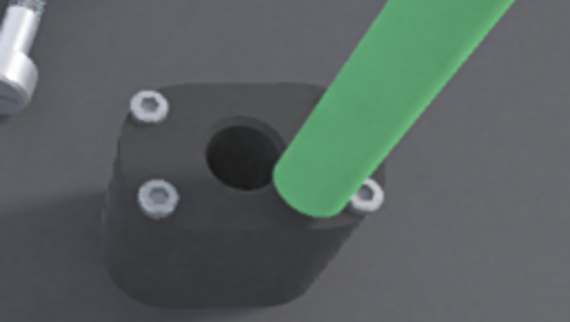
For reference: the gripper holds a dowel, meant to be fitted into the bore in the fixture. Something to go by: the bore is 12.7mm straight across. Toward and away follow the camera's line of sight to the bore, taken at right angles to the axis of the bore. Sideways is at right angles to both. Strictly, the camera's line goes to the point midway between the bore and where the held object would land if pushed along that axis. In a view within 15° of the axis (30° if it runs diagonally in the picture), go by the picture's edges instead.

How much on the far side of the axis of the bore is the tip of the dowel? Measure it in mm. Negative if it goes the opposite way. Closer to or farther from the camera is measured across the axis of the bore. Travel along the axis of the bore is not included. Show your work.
Tip at [310, 185], bore at [244, 154]
Gap along the axis ≈ 4.2 mm
Pushed straight in, it lands at [302, 196]
Its miss has a component of 12.0 px toward the camera
Scale that way ≈ 5.11 px/mm
Offset = 12.0 / 5.11 = 2.3 mm
Answer: -2.3

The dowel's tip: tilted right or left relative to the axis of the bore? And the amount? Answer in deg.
4 deg left

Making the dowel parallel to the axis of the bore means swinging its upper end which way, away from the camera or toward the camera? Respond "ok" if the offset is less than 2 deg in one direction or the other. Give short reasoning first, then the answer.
If it were straight, the dowel would be seen about 33° from end-on
It's seen about 46° from end-on
Its upper end leans 46 - 33 = 13° away from the camera, so its tip points toward the camera
Answer: toward

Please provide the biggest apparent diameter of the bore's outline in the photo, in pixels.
77

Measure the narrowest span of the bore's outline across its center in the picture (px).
63

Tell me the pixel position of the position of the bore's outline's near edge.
[228, 182]

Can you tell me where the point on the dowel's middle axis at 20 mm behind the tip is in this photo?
[370, 104]

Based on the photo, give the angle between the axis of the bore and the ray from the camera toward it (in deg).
33

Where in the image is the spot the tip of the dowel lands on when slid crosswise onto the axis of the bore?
[249, 141]

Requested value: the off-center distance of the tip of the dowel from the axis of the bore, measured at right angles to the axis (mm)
11.9
